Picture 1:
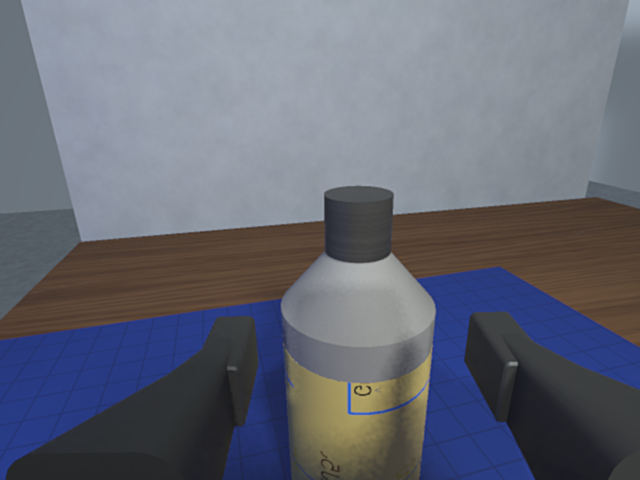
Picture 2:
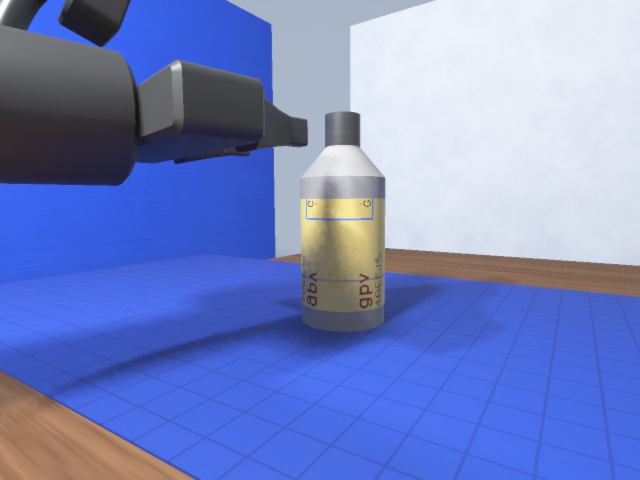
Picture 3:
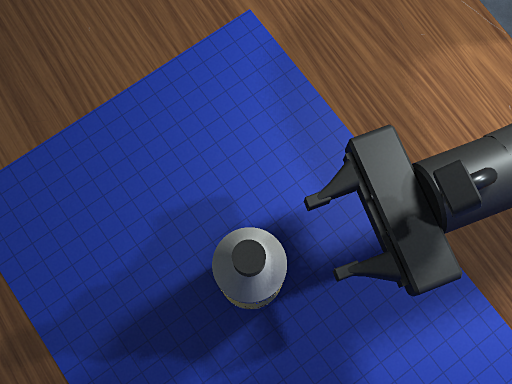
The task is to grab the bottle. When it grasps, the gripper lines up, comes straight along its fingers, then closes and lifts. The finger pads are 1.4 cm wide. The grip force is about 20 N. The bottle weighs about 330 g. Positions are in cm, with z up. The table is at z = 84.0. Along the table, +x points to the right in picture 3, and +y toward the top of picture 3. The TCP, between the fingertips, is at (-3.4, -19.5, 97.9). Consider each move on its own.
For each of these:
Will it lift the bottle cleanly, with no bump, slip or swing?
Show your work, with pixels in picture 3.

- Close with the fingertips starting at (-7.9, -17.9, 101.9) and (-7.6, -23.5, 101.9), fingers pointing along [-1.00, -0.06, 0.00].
Open fingertips: (269, 211) and (274, 281)
Their height above the table: 17.9 cm
Way in: clear.
Between the pads: nothing. They close 4.1 cm to the side of it.
Answer: No.

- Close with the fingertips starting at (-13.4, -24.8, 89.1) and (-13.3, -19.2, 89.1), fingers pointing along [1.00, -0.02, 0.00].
Open fingertips: (211, 307) and (213, 251)
Their height above the table: 5.1 cm
Way in: clear.
Between the pads: nothing. They close 0.4 cm short of it.
Answer: No.
